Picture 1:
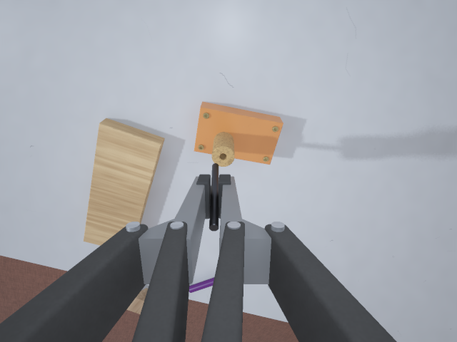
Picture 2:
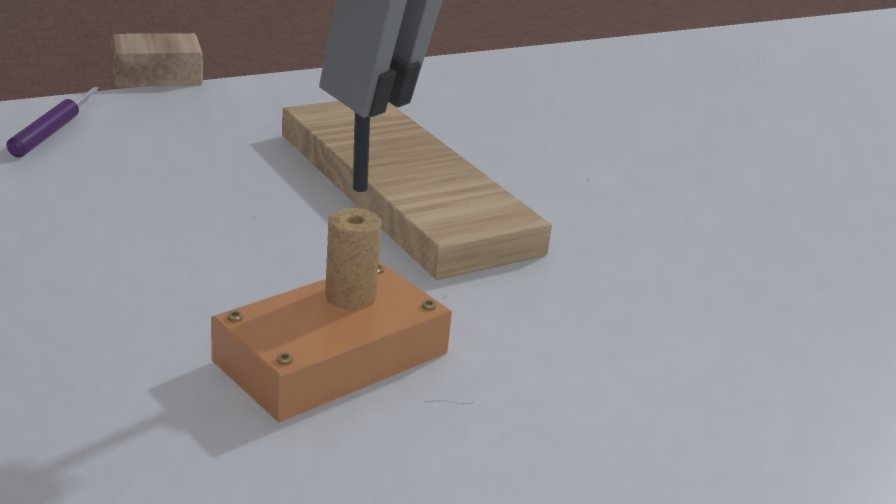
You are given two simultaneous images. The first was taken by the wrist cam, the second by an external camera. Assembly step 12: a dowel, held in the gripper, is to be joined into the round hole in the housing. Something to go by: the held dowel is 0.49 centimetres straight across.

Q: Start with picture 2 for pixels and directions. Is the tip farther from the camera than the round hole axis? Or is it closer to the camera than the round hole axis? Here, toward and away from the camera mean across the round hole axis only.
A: farther
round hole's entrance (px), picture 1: [223, 157]
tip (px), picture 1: [215, 166]
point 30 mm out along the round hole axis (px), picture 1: [222, 178]
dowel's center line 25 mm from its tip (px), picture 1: [215, 185]
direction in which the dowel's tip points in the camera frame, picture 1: [-0.03, -0.51, 0.86]
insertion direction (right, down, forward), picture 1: [0.00, -0.50, 0.86]
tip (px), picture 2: [360, 189]
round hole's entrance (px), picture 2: [355, 219]
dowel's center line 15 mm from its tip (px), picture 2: [361, 146]
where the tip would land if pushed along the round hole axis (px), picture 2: [358, 210]
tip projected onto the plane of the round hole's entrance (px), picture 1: [216, 160]
